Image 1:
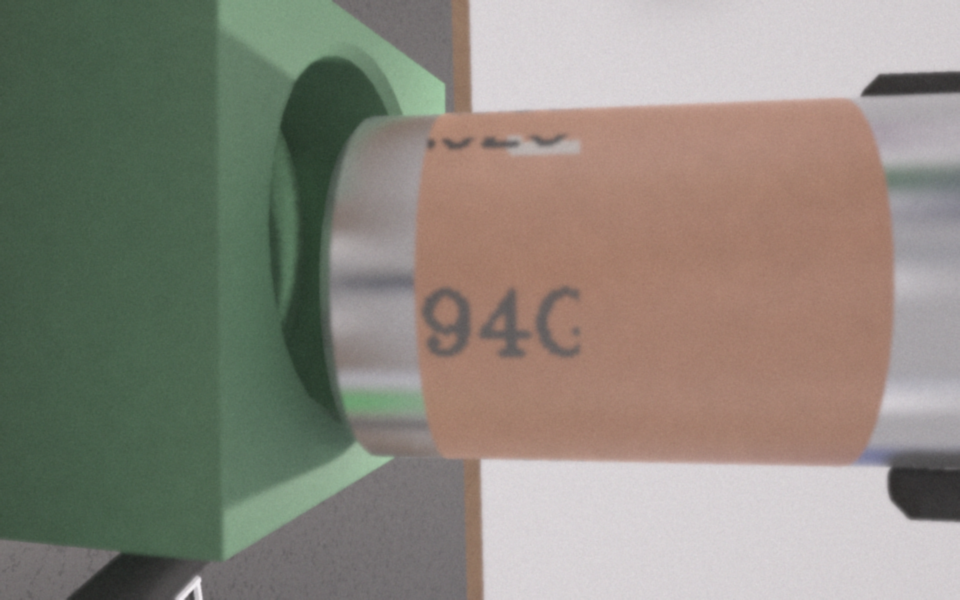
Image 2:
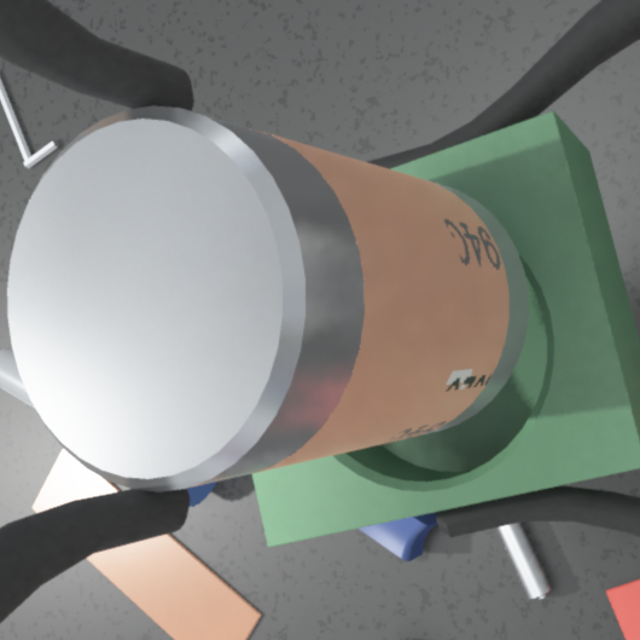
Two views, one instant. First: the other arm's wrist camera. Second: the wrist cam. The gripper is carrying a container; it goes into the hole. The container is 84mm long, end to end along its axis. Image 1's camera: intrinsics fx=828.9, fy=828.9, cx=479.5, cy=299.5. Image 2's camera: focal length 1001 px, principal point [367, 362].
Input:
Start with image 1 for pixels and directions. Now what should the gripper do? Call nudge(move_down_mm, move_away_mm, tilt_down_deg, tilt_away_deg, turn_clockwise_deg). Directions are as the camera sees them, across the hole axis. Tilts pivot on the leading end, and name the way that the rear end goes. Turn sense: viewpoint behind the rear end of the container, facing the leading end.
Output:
nudge(-8.0, 3.0, 1, -7, 0)
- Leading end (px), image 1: [371, 287]
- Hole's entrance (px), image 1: [361, 236]
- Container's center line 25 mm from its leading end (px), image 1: [533, 285]
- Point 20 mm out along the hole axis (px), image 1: [484, 234]
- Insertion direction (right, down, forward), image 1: [-0.97, -0.01, 0.26]
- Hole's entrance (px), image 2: [414, 350]
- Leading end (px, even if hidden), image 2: [413, 308]
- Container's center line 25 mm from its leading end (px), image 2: [353, 306]
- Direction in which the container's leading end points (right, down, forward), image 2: [0.48, -0.03, 0.88]
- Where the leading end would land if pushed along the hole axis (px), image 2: [418, 309]
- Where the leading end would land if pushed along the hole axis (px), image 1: [354, 287]
